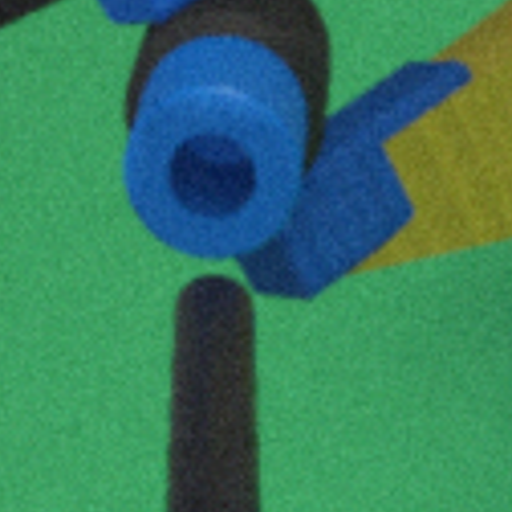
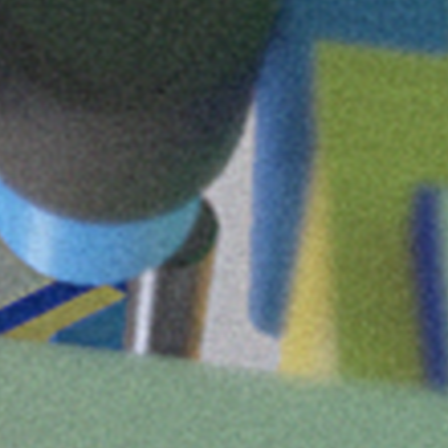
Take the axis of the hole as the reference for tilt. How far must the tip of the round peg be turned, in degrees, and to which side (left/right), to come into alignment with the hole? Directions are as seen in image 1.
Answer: 3.8 degrees, right
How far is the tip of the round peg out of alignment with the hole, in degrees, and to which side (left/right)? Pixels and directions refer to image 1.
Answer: 3.8 degrees, left
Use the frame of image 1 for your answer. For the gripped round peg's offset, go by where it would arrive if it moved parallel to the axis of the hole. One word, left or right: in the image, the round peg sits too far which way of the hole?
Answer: right
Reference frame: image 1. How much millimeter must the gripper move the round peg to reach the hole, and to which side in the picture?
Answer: 2 mm to the left
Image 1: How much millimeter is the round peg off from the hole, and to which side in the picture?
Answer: 2 mm to the right
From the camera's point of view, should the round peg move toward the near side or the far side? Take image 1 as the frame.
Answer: Toward the near side.
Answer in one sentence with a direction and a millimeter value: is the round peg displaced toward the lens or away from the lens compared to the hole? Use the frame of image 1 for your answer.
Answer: It is displaced 6 mm away from the lens.
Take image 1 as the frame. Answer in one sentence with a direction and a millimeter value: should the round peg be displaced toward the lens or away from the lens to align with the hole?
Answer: It should be displaced 6 mm toward the lens.
